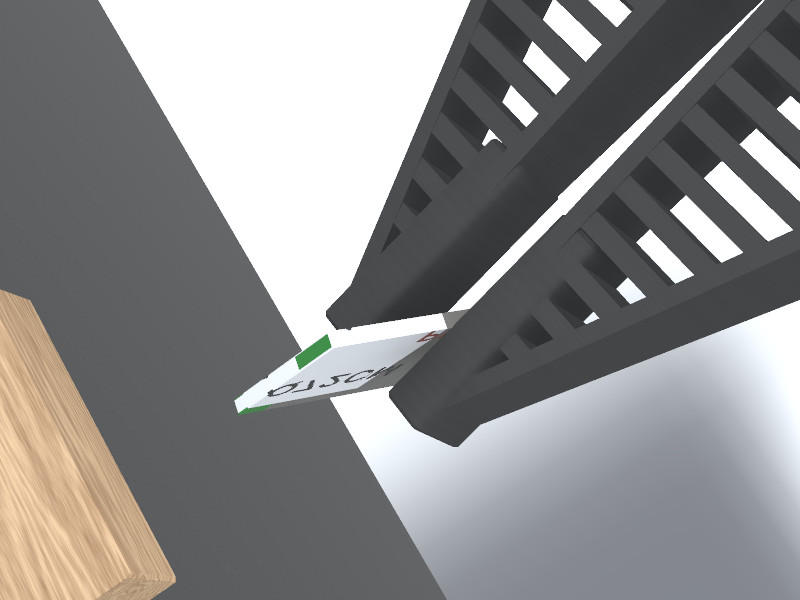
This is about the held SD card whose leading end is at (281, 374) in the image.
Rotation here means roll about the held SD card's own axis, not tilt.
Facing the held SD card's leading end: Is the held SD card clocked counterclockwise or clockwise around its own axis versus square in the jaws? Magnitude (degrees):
Clockwise, 27°

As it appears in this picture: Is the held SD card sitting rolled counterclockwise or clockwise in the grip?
Clockwise

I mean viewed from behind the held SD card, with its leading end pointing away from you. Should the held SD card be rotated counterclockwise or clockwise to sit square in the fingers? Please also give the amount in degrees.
Clockwise, 27°

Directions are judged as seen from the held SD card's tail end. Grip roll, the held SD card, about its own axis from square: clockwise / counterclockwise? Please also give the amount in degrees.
Counterclockwise, 27°
